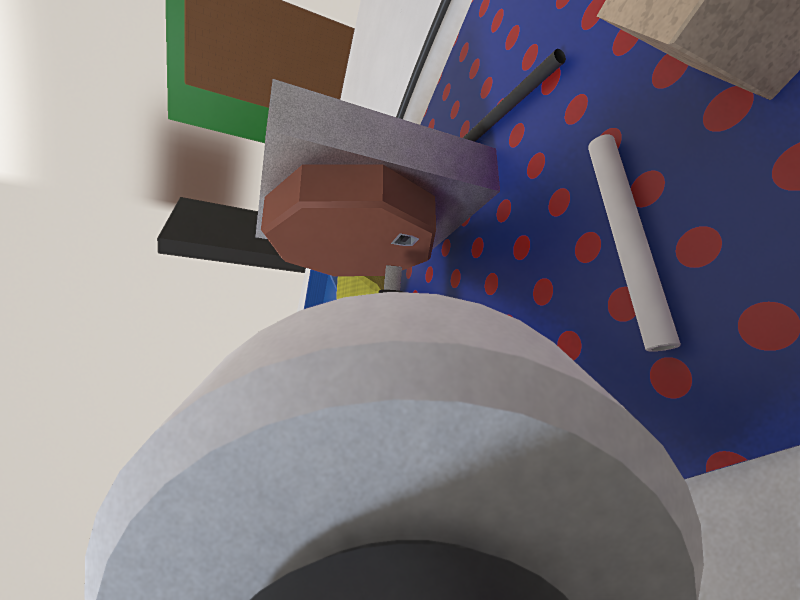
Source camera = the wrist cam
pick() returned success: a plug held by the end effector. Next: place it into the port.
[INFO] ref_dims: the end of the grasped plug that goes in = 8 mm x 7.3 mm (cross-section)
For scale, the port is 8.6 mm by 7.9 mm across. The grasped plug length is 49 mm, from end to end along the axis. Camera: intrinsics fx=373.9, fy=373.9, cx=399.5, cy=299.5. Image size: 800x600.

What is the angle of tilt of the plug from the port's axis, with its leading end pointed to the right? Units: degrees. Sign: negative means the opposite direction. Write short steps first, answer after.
Leading end at (394, 267)
10 mm back along its center line: (392, 288)
If it were straight, that would be at (394, 288)
The difference has a component of 1.9 px to the left
At about 2.18 px/mm, that's 1.9 / 2.18 = 0.9 mm
Its back end leans asin(0.9 / 10) = 5° that way, so its leading end points to the right
Final answer: 5

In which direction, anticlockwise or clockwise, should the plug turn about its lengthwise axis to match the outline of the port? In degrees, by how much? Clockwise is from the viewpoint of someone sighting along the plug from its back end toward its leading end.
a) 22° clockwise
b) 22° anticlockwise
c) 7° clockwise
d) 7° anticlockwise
a

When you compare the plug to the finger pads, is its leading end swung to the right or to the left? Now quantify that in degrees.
Right, 7°

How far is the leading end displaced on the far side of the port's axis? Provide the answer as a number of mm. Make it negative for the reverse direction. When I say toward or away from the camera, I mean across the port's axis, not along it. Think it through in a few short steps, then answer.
Leading end at (394, 267), port at (405, 240)
Gap along the axis ≈ 9.6 mm
Pushed straight in, it lands at (394, 248)
Its miss has a component of 8.3 px further from the camera
Scale that way ≈ 0.95 px/mm
Offset = 8.3 / 0.95 = 8.7 mm
Final answer: 8.7
